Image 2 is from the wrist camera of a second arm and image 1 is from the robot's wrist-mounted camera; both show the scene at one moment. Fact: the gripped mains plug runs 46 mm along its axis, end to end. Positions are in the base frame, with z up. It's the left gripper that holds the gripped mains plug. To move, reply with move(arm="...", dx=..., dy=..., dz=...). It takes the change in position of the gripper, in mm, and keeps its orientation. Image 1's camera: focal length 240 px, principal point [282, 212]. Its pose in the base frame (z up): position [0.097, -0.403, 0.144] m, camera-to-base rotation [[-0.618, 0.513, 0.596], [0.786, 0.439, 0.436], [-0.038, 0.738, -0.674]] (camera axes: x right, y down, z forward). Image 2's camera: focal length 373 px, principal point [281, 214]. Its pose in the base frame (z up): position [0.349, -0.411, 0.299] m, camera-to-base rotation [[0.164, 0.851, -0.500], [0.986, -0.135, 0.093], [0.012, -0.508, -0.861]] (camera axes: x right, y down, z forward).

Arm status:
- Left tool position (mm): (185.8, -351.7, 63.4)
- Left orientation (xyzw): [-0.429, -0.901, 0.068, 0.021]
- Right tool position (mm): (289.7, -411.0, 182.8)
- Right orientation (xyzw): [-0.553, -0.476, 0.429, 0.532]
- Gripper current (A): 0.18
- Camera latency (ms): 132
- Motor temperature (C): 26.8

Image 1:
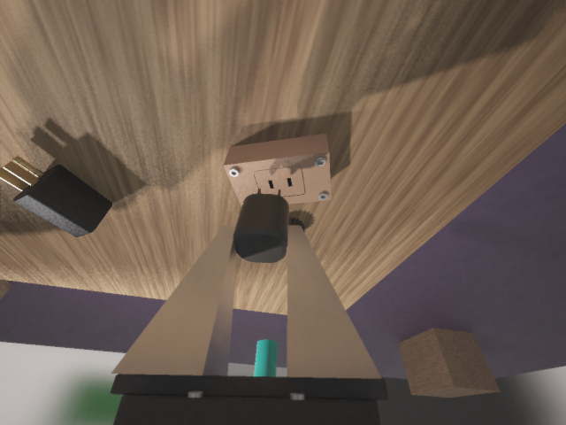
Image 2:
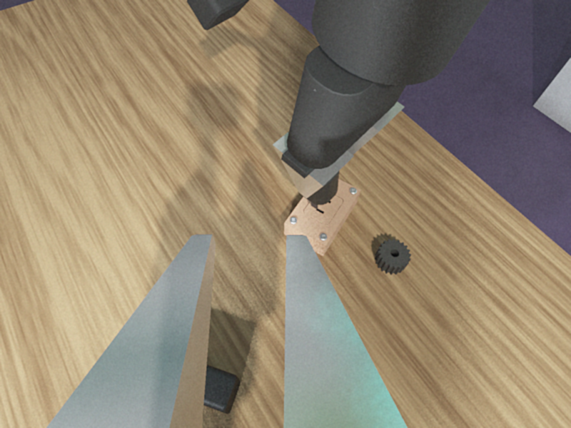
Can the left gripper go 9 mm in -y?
move(arm="left", dx=0.0, dy=-9.0, dz=0.0)
